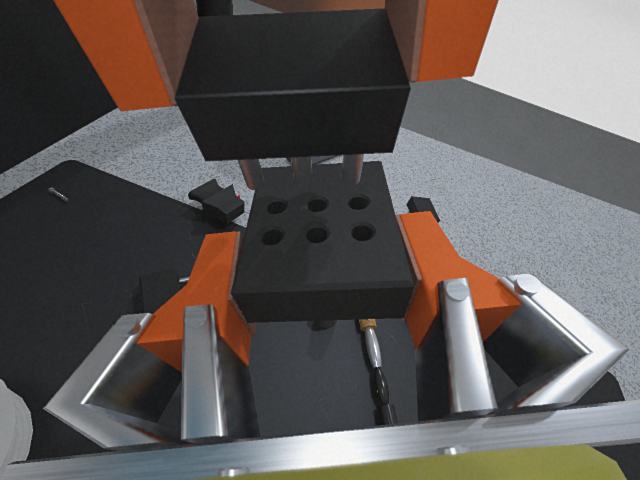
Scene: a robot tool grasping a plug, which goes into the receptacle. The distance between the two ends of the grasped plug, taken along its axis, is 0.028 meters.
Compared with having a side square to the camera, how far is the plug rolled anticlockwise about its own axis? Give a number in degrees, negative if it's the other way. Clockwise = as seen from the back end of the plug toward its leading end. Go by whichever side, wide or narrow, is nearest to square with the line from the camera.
-2.8
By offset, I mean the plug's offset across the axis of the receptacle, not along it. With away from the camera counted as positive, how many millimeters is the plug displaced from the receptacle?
7.4 mm
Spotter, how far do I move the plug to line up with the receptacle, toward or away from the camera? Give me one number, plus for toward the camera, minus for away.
+7.4 mm
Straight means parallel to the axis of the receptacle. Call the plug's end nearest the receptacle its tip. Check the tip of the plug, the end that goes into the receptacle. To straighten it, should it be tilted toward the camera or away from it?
Toward the camera
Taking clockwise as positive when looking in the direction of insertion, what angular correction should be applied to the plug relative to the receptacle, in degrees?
2.0°
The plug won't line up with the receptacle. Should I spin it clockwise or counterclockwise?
Spin it 2.0° clockwise.
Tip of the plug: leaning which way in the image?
Left
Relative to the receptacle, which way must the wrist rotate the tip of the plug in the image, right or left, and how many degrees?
Right, 1.7 degrees
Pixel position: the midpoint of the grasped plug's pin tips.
[302, 163]
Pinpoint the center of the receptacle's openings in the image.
[316, 217]
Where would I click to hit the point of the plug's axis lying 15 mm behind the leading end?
[298, 112]
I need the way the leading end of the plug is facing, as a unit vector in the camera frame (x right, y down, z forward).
[0.02, 0.48, 0.88]
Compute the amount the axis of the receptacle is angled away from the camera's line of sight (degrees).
47.0
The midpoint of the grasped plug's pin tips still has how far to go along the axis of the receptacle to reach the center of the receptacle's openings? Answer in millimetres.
13.1 mm
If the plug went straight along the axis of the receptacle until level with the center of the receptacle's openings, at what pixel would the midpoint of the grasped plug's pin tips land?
[307, 201]
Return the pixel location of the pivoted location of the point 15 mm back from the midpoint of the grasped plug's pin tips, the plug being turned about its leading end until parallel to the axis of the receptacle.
[295, 104]
